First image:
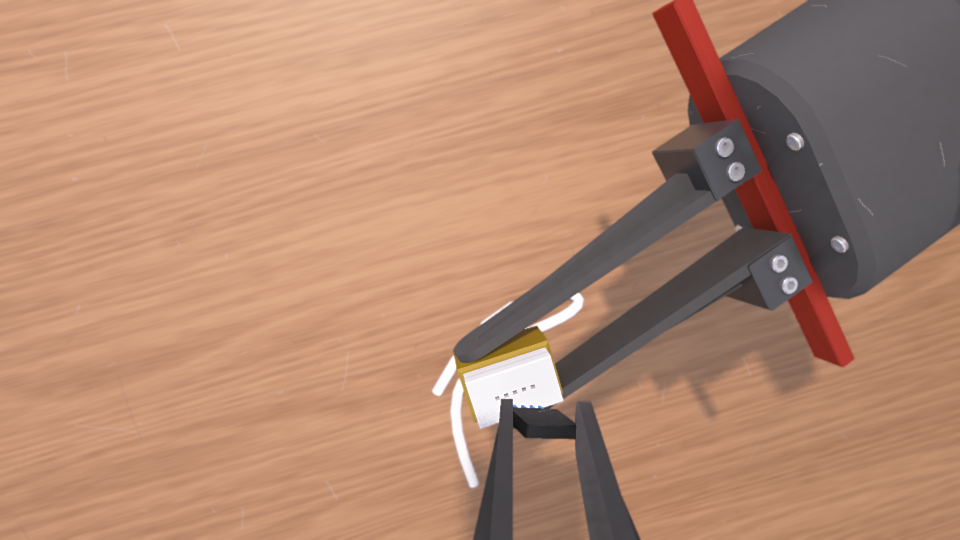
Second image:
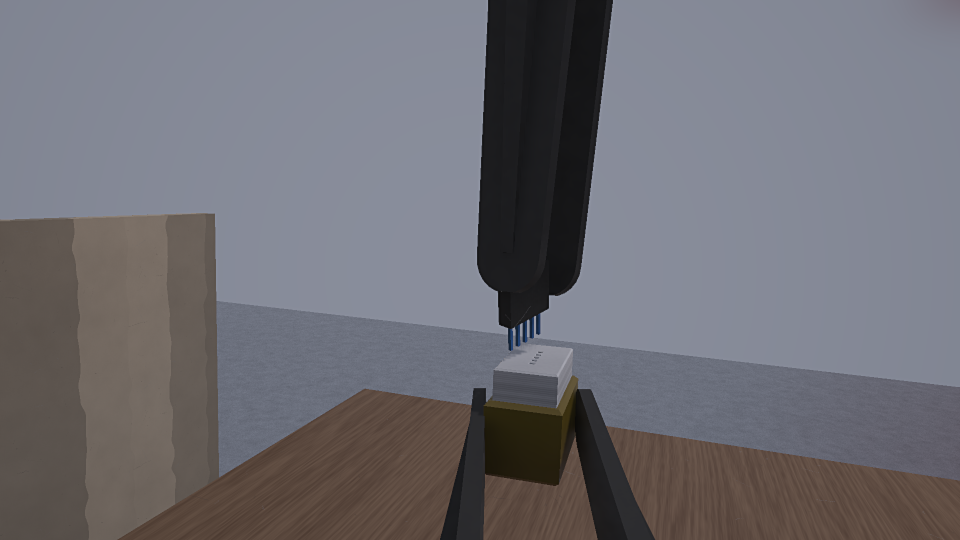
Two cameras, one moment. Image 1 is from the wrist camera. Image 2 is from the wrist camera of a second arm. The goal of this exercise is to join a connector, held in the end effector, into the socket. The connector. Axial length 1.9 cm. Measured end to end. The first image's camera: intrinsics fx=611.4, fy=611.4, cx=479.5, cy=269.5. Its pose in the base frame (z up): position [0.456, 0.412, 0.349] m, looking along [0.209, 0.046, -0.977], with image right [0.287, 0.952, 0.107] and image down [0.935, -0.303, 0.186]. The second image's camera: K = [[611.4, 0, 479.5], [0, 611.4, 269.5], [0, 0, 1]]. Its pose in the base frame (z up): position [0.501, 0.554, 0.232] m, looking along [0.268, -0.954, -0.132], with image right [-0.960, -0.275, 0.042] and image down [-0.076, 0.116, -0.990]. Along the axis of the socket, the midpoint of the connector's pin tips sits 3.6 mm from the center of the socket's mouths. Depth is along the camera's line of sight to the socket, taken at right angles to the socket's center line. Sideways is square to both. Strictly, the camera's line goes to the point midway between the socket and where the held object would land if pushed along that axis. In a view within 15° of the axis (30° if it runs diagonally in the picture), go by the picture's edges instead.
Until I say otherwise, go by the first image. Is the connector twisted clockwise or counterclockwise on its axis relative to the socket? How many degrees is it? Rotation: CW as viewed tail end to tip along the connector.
Clockwise, 27°
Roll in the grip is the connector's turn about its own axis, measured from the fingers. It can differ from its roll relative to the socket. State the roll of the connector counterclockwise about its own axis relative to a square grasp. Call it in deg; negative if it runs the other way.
-8
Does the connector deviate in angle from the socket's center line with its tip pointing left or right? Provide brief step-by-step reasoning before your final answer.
Tip at (522, 406)
10 mm back along its center line: (537, 419)
If it were straight, that would be at (529, 422)
The difference has a component of 9.2 px right
At about 3.98 px/mm, that's 9.2 / 3.98 = 2.3 mm
Its tail end leans asin(2.3 / 10) = 13° that way, so its tip points left
So: Left
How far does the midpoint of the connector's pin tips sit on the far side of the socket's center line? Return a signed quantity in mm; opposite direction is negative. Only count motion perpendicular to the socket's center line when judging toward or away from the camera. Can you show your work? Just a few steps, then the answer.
The first image: tip at (522, 406), socket at (515, 392)
The second image: tip at (524, 341), socket at (536, 357)
Let g be the gap along the axis, d the offset away from the first image's camera, and s the offset to the right in the first image
s ≈ 0.3 mm
In the first image it looks 3.9 mm out along the axis: 0.42 g + 0.91 d = 3.9
In the second image it looks 3.4 mm out along the axis: 0.96 g + 0.02 d - 0.26 s = 3.4
Solving: g = 3.6 mm, d = 2.6 mm
So: 2.6
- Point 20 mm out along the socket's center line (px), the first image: (529, 425)
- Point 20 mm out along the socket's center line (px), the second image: (539, 271)
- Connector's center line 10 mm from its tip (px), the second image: (524, 301)
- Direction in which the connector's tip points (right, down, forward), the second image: [0.04, 0.94, 0.35]
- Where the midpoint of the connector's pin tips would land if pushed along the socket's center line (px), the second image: (524, 356)
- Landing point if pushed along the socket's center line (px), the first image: (519, 400)
